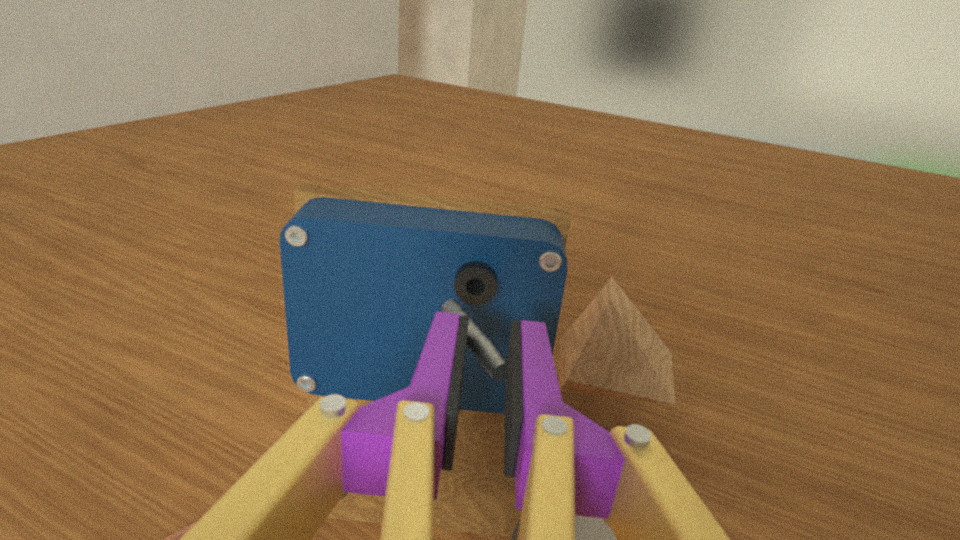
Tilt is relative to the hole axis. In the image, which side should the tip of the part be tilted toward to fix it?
Right
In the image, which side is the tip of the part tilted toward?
Left
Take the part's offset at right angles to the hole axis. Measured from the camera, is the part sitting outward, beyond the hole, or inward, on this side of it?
Outward
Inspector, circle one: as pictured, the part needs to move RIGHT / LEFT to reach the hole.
Right
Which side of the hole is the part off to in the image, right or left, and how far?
Left, 6 mm
